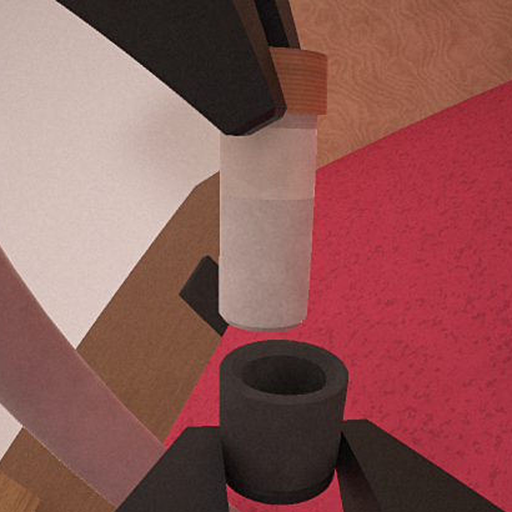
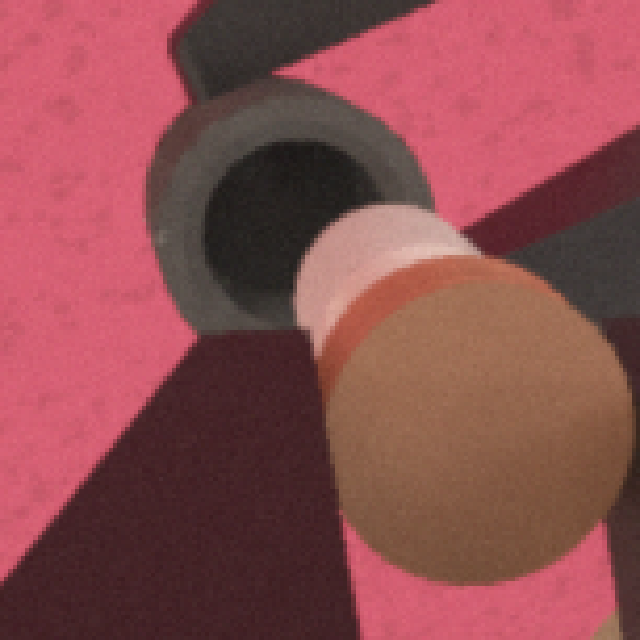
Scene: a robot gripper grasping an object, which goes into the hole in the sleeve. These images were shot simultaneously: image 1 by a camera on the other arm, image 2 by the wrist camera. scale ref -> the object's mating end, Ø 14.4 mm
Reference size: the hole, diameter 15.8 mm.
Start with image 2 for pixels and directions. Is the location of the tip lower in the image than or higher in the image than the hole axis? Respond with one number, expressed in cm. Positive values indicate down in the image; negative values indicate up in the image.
+0.3
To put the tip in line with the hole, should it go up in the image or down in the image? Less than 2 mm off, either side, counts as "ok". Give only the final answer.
up
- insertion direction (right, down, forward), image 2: [-0.05, -0.11, 0.99]
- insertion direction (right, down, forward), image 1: [0.03, 0.87, 0.49]
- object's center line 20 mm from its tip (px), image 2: (425, 352)
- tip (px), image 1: (262, 317)
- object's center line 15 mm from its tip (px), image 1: (266, 226)
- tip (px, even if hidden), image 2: (388, 295)
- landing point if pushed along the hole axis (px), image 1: (260, 378)
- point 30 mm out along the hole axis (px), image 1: (291, 201)
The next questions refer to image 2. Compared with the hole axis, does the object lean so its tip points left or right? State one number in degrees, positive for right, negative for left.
+3
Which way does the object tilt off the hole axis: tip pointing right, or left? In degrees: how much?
3° right
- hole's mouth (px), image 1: (284, 367)
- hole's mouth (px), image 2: (298, 236)
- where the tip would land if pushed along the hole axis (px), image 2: (363, 269)
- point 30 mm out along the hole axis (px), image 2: (357, 306)
